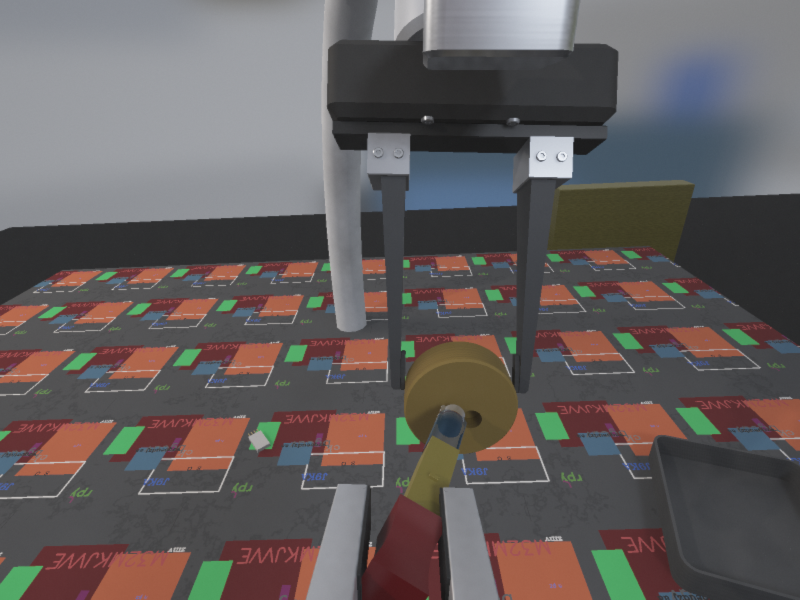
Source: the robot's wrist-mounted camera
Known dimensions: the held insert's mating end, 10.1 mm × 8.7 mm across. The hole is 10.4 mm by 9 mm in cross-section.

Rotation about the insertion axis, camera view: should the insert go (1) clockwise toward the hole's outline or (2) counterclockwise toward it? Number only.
2
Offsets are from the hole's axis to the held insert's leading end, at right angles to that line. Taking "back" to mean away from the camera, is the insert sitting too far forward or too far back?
too far forward
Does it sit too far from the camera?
No.
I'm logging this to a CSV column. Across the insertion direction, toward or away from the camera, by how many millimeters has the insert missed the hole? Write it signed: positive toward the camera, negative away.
7.1
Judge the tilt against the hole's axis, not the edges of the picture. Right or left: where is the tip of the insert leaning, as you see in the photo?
right
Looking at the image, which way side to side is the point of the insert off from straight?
Right
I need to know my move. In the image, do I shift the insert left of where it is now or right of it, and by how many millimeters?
Right of it, 6.3 mm
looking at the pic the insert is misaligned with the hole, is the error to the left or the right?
to the left
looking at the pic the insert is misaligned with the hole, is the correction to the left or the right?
to the right
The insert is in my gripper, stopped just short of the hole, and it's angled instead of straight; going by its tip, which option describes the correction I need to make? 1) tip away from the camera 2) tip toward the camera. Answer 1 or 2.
2
